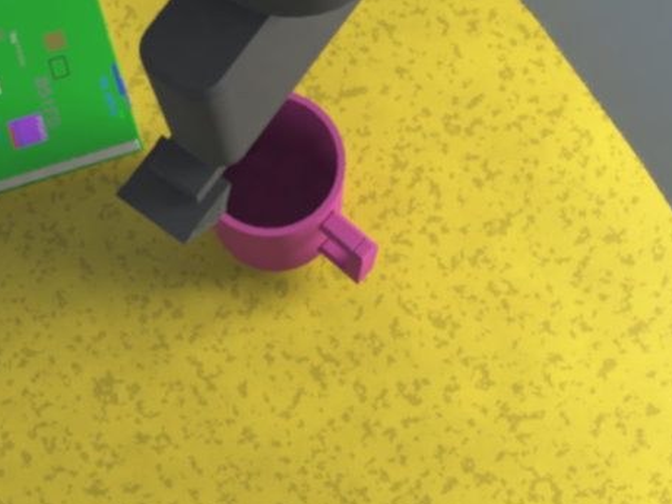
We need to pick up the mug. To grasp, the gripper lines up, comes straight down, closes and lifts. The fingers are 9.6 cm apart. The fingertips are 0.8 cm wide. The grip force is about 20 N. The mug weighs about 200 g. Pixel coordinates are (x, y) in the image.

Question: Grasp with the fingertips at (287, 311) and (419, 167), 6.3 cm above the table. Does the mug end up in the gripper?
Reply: Yes.
